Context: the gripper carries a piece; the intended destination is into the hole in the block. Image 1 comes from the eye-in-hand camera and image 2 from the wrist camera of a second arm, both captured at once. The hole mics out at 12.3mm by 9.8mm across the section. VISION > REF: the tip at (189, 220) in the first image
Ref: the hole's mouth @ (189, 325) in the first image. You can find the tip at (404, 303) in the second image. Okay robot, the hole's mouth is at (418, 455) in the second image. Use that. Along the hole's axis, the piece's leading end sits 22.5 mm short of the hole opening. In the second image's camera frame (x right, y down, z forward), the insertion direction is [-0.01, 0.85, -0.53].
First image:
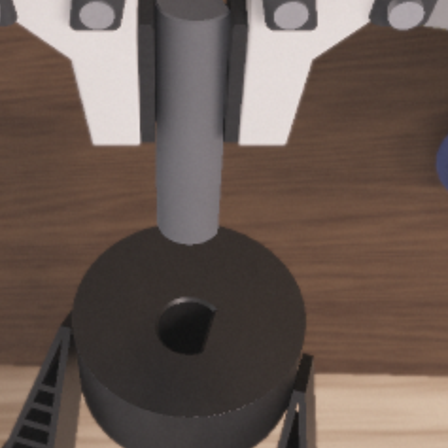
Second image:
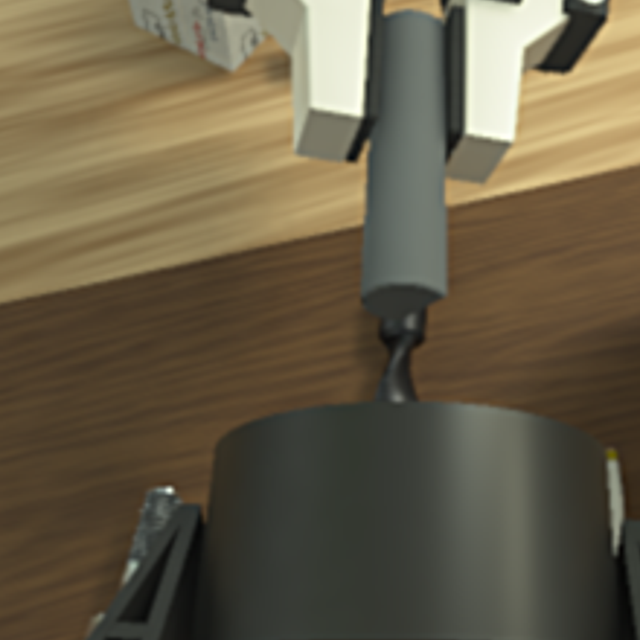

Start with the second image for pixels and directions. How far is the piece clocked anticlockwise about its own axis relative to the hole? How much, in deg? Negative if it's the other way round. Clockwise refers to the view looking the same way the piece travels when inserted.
40
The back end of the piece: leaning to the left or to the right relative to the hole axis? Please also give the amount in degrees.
left, 1 deg
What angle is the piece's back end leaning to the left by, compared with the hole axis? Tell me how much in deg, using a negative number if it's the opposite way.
1
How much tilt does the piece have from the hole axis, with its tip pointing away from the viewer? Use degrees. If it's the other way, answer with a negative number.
-2
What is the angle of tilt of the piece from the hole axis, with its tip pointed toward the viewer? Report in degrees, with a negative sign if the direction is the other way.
2
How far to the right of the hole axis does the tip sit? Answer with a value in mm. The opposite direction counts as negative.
-2.3
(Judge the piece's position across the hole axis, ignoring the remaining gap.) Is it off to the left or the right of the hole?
left
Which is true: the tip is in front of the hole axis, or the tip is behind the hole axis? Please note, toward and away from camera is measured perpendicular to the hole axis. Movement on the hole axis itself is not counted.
behind
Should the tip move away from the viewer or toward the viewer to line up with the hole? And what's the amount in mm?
toward, 7.8 mm
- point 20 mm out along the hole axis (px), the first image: (191, 264)
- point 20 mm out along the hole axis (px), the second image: (421, 297)
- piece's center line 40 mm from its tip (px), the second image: (408, 70)
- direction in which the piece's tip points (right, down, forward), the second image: [0.01, 0.83, -0.56]
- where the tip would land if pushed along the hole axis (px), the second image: (398, 472)
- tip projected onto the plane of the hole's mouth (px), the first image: (187, 291)
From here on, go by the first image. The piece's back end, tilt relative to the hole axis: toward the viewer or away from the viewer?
away
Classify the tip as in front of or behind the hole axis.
behind
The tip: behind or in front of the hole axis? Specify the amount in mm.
behind, 8.1 mm
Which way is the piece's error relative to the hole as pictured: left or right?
Left
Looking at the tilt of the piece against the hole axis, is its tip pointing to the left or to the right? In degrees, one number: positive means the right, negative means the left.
0
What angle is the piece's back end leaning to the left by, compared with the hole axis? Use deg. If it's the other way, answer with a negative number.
0
